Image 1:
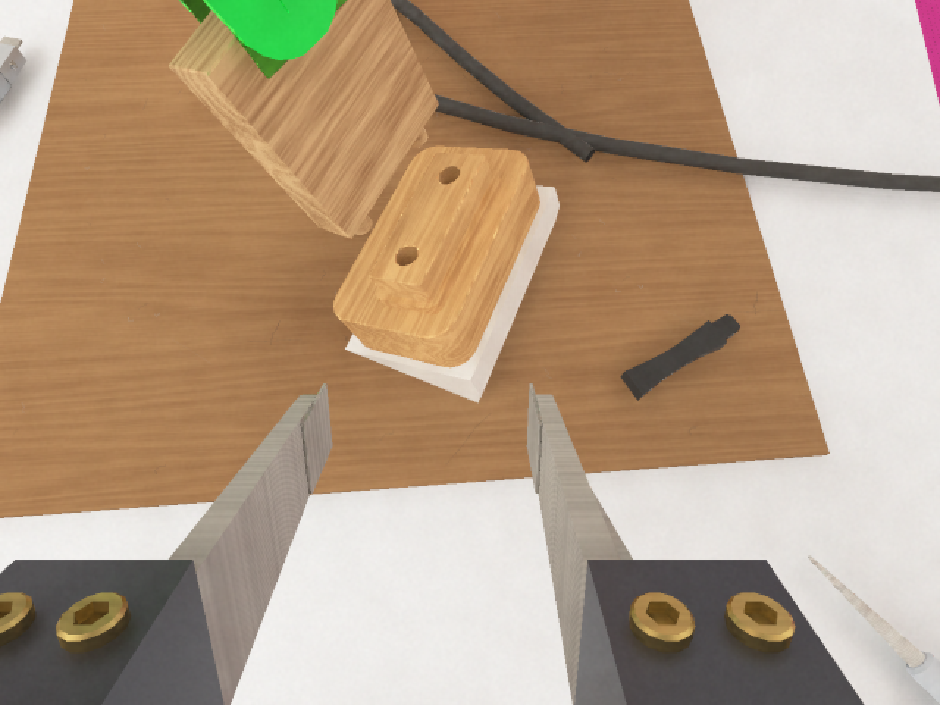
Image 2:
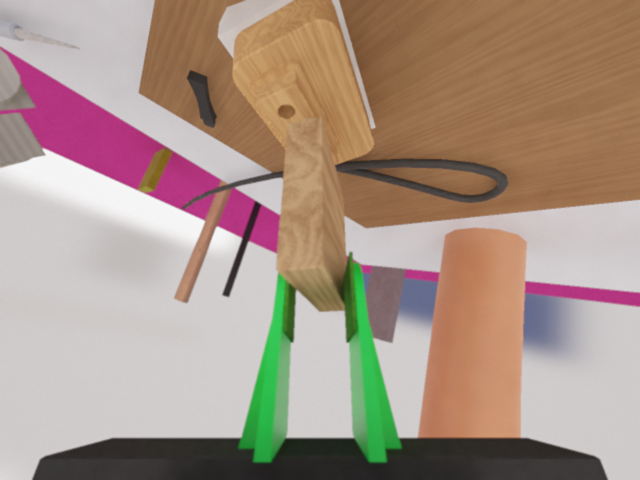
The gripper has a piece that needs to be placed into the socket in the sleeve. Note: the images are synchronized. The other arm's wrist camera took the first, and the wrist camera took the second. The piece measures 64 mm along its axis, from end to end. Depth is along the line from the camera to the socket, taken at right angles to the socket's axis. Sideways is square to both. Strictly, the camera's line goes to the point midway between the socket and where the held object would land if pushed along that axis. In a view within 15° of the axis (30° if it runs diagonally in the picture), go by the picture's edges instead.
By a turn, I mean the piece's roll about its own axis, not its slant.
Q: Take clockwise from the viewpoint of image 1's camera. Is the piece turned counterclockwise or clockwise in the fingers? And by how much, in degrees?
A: counterclockwise, 13°

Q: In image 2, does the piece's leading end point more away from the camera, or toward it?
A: away

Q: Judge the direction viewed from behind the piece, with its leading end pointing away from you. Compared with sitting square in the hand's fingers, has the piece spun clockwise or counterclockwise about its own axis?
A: counterclockwise

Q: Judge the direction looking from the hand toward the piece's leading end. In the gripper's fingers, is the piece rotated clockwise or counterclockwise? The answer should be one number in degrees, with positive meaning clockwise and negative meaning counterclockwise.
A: -13

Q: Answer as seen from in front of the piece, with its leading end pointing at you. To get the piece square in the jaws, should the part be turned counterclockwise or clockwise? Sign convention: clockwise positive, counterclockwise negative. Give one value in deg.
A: -13
